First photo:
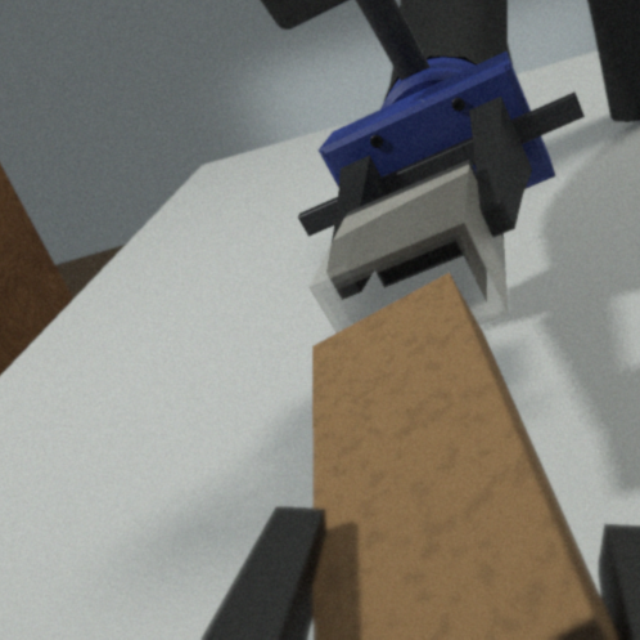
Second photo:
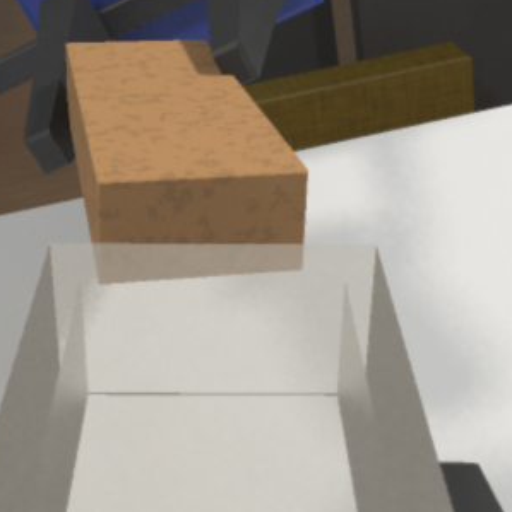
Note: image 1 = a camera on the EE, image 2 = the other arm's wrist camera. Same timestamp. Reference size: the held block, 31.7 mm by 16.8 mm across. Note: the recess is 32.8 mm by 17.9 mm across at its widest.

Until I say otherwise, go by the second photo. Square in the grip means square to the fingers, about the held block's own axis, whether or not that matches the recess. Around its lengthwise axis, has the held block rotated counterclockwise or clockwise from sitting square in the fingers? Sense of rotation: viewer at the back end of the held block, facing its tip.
Counterclockwise
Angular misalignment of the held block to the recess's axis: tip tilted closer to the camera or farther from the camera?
Closer
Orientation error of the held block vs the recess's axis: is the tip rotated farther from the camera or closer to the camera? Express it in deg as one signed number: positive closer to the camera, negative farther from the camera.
5
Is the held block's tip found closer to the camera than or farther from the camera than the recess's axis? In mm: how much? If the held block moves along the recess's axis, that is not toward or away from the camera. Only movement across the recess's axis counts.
2.0 mm closer
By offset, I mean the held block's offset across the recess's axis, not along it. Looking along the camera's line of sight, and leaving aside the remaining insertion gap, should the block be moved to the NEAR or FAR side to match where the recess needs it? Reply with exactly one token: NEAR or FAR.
FAR
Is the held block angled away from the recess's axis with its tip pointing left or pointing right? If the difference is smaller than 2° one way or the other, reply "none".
Right
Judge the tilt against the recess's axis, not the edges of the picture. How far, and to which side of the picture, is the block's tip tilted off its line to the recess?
11° to the right
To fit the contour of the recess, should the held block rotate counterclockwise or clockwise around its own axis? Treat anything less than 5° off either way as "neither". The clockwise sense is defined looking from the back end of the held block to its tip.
neither
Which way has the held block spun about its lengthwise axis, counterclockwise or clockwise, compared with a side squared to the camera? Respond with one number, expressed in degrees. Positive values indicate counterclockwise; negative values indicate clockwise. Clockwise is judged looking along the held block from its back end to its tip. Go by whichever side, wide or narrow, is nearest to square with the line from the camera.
23
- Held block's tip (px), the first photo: (400, 339)
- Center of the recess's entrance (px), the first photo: (409, 301)
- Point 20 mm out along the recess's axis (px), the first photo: (399, 343)
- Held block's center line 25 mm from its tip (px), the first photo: (415, 407)
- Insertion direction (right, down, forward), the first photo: [0.02, -0.42, 0.91]
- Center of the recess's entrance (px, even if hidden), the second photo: (212, 328)
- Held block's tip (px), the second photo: (204, 228)
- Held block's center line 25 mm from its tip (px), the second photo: (177, 168)
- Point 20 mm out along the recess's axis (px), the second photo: (213, 248)
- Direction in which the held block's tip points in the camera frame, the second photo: [0.19, 0.34, -0.92]
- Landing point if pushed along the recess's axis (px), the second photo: (202, 315)
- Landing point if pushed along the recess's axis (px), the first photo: (410, 292)
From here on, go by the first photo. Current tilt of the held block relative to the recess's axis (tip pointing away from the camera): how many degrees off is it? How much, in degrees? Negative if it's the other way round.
3
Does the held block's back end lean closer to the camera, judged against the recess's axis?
Yes
